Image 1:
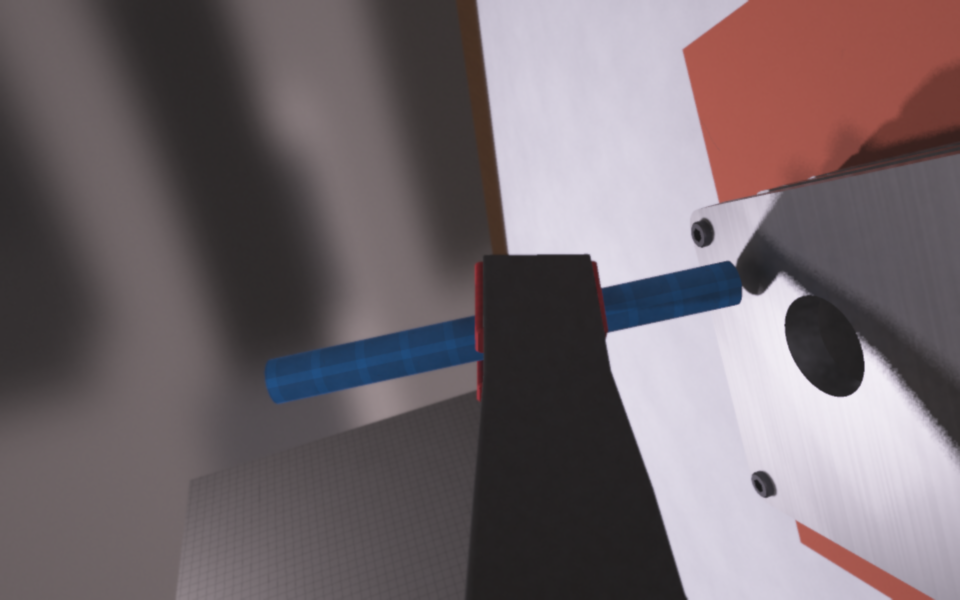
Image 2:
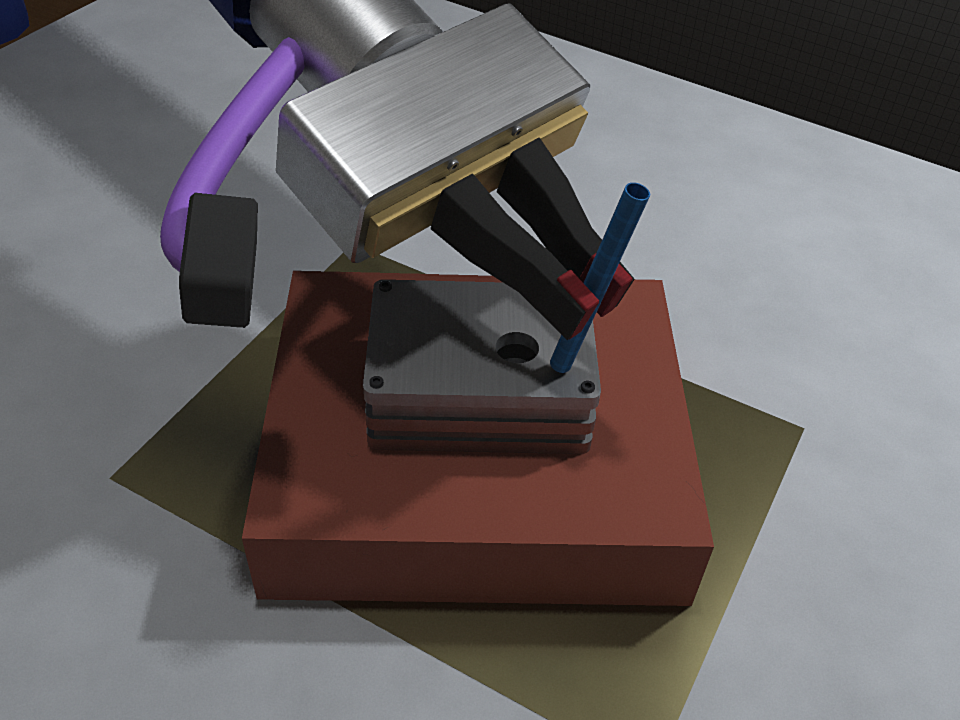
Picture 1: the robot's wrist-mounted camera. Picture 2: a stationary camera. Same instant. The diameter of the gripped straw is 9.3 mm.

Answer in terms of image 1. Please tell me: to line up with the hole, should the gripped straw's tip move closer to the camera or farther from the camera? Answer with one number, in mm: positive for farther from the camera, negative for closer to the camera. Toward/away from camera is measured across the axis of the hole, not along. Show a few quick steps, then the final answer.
Image 1: tip at [732, 282], hole at [821, 346]
Image 2: tip at [560, 364], hole at [517, 347]
Let g be the gap along the axis, d the offset away from image 1's camera, and s the offset downward in image 1
s ≈ -16.4 mm
In image 1 it looks 9.9 mm out along the axis: 0.81 g + 0.58 d + 0.05 s = 9.9
In image 2 it looks 18.8 mm across the axis (right is positive): 0.94 d - 0.34 s = 18.8
Solving: g = 3.2 mm, d = 14.1 mm
Answer: -14.1
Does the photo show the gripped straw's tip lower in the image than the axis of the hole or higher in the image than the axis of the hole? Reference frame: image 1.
higher
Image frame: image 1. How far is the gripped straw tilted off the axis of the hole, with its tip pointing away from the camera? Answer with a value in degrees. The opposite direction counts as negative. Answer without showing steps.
-10
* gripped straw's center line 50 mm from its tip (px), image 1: [492, 334]
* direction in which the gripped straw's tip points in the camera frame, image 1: [0.98, -0.21, -0.02]
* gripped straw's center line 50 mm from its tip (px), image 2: [596, 282]
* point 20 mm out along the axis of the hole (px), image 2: [520, 314]
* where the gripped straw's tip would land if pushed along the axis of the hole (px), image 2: [559, 369]
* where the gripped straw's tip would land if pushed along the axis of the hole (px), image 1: [745, 278]
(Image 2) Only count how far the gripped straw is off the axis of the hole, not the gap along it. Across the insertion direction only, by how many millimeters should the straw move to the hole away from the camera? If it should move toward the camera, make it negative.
+10.1 mm
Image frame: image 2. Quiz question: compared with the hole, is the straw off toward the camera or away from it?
Toward it
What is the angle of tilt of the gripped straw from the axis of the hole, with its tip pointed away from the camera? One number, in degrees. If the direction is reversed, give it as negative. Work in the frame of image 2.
2
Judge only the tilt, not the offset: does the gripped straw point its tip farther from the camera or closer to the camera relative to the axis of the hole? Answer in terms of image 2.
farther
